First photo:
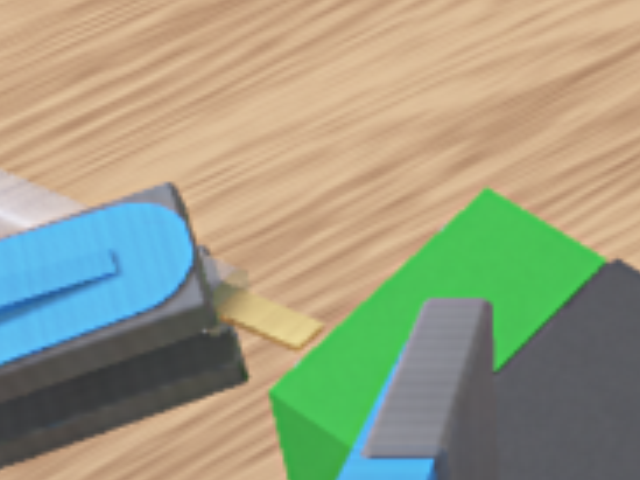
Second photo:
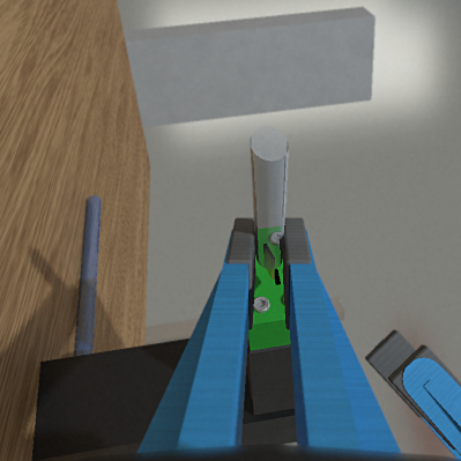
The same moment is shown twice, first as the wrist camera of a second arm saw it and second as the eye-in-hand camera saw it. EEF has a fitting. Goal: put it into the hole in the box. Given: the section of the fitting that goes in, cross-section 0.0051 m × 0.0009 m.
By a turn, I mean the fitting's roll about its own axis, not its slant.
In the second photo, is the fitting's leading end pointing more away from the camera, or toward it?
Away

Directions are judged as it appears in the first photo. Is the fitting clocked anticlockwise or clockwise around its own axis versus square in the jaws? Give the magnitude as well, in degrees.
Clockwise, 27 degrees

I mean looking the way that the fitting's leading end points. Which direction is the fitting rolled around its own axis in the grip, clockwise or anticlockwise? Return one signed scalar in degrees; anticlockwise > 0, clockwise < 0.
27

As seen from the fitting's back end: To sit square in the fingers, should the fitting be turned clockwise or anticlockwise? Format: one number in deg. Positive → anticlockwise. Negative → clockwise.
-27
